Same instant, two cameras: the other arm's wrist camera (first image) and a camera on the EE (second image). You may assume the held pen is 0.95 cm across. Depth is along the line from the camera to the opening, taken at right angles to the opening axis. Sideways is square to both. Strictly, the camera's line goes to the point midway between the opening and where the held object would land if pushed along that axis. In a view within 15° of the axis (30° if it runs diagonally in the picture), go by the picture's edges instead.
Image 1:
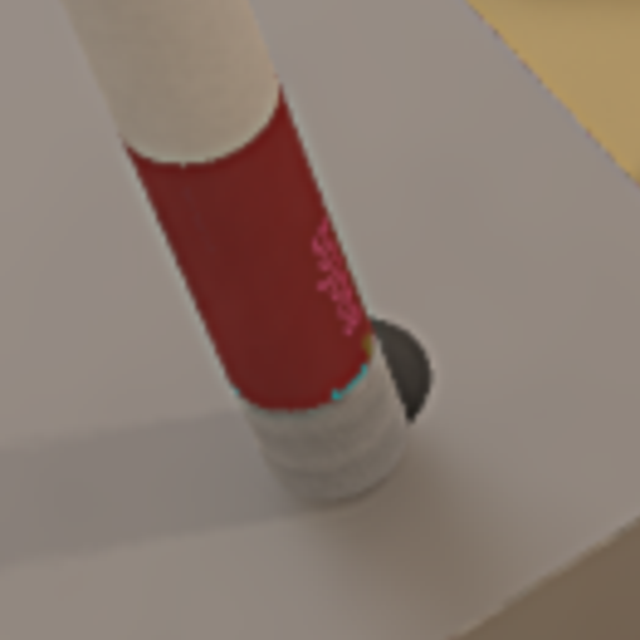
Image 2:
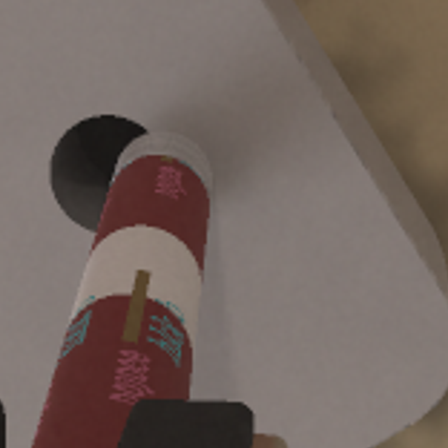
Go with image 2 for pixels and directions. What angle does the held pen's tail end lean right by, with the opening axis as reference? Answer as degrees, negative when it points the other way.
1
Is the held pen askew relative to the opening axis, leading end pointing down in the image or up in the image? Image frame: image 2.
up
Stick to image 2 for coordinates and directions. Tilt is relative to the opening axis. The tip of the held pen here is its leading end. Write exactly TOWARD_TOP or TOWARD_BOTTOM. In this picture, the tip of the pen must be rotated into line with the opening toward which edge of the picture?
TOWARD_BOTTOM
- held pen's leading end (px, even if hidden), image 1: (339, 447)
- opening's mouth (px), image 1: (343, 385)
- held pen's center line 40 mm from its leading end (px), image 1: (181, 63)
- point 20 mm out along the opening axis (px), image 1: (280, 198)
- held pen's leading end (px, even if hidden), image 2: (164, 177)
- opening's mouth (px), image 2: (109, 175)
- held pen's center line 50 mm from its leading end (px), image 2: (132, 333)
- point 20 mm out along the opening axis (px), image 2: (88, 221)
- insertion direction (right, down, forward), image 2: [-0.02, -0.40, 0.92]
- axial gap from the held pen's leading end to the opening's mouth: 0.3 mm
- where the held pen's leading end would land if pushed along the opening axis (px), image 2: (164, 177)
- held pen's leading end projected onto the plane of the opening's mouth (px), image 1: (340, 450)
